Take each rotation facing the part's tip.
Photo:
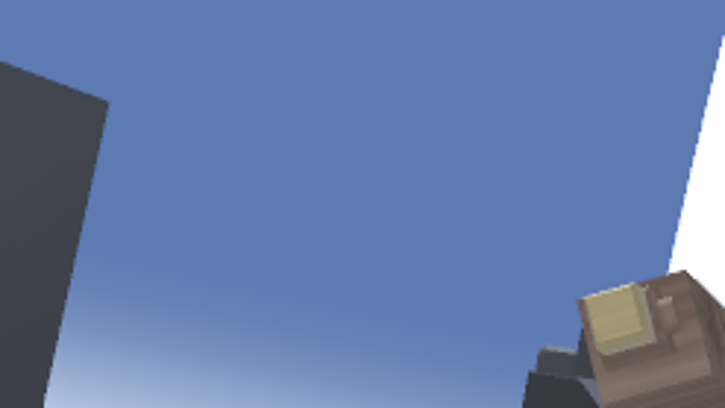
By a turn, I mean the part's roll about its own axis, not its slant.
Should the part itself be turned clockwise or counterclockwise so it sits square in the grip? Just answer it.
Clockwise

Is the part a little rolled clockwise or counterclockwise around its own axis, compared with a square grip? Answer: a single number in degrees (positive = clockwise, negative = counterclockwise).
-24
